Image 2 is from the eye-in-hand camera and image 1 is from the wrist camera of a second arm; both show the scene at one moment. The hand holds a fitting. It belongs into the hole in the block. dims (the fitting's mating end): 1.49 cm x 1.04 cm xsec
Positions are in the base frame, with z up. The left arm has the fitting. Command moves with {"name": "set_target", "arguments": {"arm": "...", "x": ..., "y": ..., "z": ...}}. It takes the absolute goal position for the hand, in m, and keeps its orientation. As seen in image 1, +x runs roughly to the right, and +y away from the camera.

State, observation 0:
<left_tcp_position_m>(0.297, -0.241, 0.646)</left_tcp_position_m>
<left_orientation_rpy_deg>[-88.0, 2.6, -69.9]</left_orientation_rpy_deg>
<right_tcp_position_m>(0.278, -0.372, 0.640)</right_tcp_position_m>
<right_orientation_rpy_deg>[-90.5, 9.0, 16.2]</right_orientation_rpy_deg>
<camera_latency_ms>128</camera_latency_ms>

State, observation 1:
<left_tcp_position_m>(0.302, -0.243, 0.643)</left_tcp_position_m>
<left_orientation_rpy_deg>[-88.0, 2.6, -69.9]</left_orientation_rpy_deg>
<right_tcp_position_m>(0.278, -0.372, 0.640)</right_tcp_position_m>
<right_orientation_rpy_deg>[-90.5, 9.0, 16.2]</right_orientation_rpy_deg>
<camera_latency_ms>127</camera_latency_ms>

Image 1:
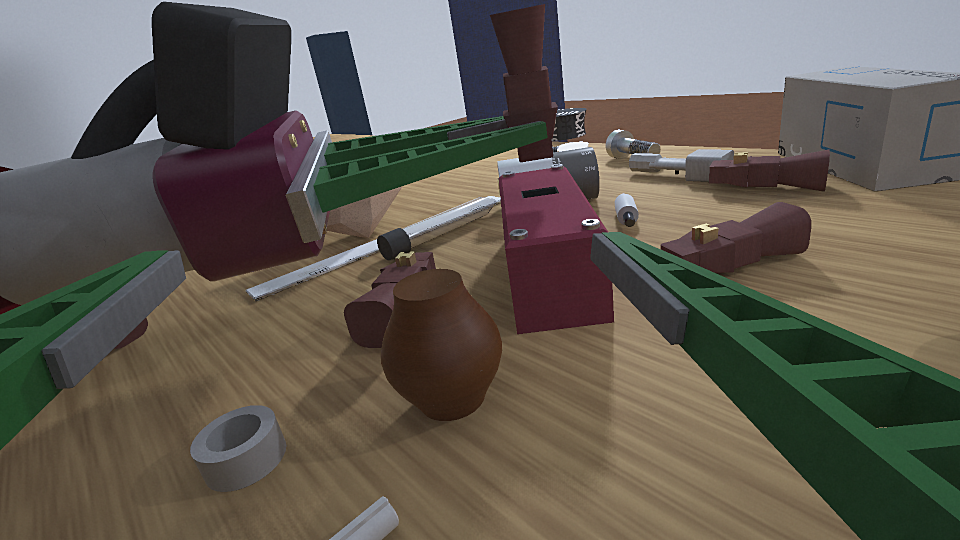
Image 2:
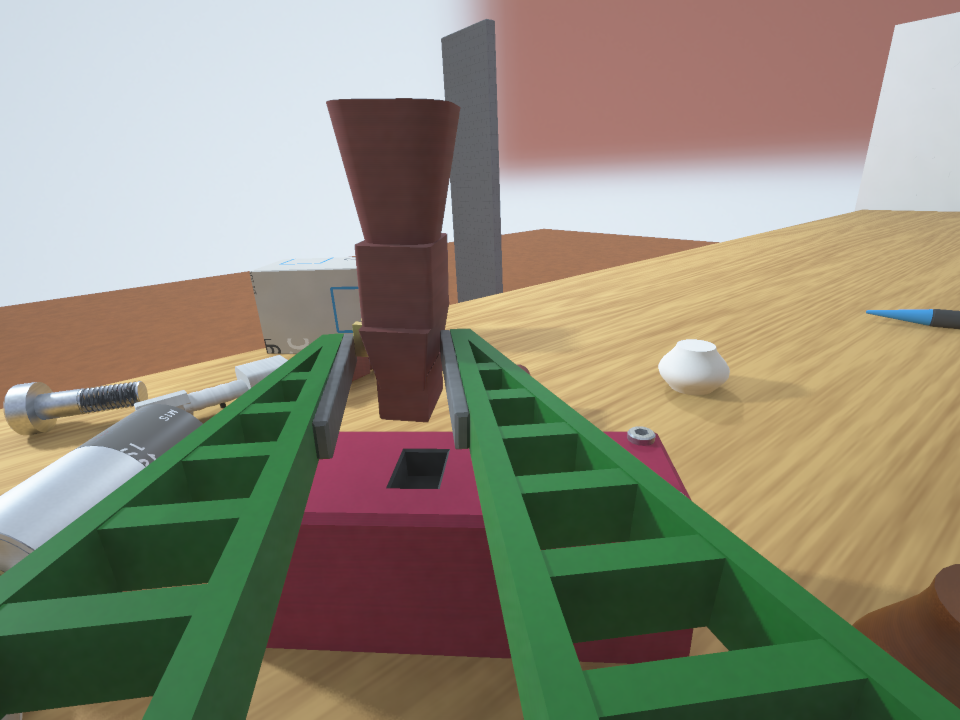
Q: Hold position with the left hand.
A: {"name": "set_target", "arguments": {"arm": "left", "x": 0.302, "y": -0.243, "z": 0.643}}

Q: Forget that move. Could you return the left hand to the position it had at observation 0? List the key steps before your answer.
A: Now at (0.302, -0.243, 0.643)
Move by (-0.005, 0.002, 0.003)
x: 0.302 - 0.005 = 0.297
y: -0.243 + 0.002 = -0.241
z: 0.643 + 0.003 = 0.646
So: {"name": "set_target", "arguments": {"arm": "left", "x": 0.297, "y": -0.241, "z": 0.646}}
